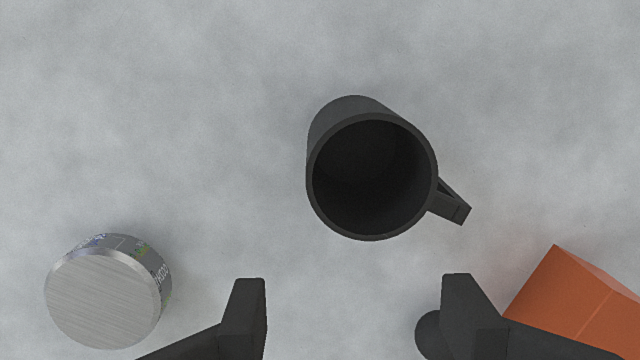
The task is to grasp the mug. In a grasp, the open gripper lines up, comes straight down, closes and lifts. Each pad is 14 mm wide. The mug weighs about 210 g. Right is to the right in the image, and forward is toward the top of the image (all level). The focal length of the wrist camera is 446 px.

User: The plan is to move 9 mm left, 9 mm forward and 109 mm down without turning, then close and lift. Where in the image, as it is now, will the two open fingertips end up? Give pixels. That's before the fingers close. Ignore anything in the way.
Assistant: (269, 173) and (363, 171)

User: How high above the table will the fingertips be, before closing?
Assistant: 107 mm

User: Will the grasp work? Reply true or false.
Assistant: false

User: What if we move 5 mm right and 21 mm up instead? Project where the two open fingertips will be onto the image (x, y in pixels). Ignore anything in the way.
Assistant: (277, 353) and (484, 348)

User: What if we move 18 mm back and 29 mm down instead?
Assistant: (276, 306) and (413, 302)
